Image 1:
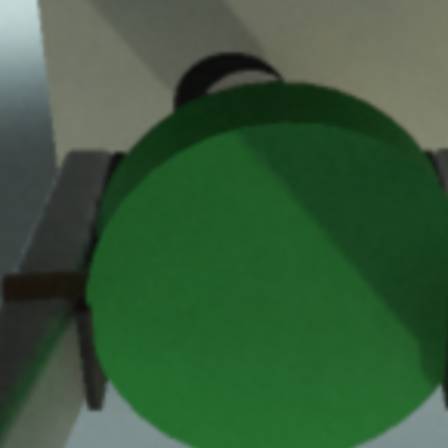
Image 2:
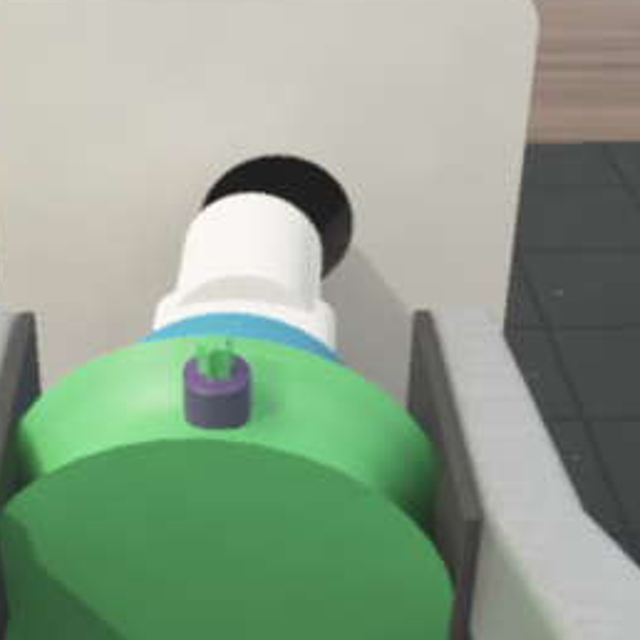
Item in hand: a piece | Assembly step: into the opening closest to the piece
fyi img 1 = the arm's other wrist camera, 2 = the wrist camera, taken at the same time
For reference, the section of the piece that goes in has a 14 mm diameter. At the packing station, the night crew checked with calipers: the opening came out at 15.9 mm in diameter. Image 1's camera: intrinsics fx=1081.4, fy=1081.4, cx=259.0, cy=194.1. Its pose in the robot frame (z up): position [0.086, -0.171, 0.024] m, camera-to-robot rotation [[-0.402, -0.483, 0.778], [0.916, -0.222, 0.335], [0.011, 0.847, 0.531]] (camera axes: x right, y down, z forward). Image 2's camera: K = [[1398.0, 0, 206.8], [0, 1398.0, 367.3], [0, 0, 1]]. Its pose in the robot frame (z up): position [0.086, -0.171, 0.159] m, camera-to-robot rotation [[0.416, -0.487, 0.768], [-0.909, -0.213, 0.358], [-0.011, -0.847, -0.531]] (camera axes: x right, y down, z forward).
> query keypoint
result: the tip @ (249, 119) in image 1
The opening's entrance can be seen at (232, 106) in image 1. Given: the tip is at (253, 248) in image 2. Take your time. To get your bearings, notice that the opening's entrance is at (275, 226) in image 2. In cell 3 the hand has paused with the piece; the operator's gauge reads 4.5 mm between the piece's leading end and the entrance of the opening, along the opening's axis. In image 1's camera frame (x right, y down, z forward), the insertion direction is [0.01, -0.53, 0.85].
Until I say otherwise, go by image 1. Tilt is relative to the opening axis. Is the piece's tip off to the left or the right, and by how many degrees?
The left, 4°
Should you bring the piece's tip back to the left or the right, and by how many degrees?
The right, 4°
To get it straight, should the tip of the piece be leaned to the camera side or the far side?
Lean it 8° to the camera side.
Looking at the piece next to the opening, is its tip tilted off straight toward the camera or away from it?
Its tip is tilted off away from the camera.
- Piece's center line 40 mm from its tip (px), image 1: (275, 259)
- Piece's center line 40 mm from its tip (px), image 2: (221, 529)
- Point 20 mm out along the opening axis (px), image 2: (283, 321)
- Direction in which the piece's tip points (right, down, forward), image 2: [0.09, -0.63, 0.77]
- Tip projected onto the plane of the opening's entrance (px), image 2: (252, 229)
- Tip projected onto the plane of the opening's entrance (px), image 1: (250, 103)
